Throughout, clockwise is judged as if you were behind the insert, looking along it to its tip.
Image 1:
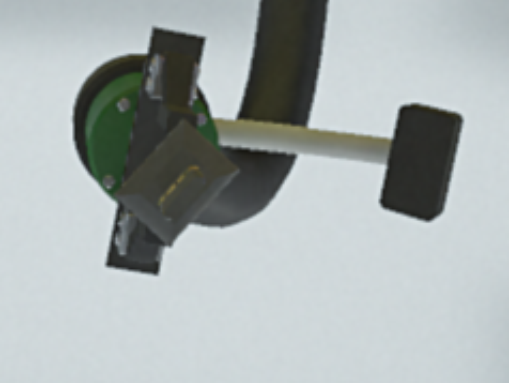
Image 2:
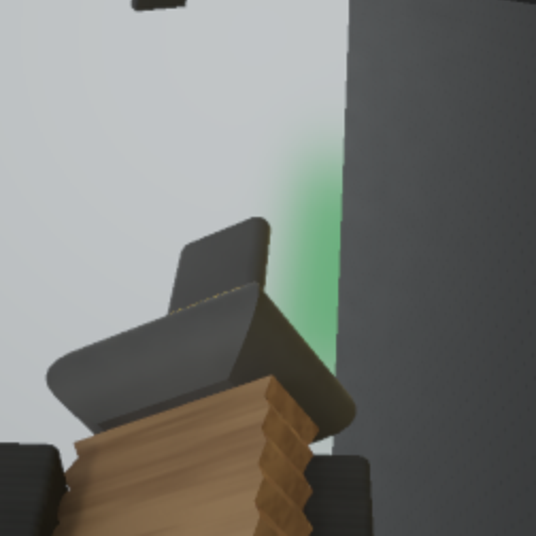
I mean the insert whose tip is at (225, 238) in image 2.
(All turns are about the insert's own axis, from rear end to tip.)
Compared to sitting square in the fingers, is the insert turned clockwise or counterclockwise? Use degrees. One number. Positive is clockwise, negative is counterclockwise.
-32
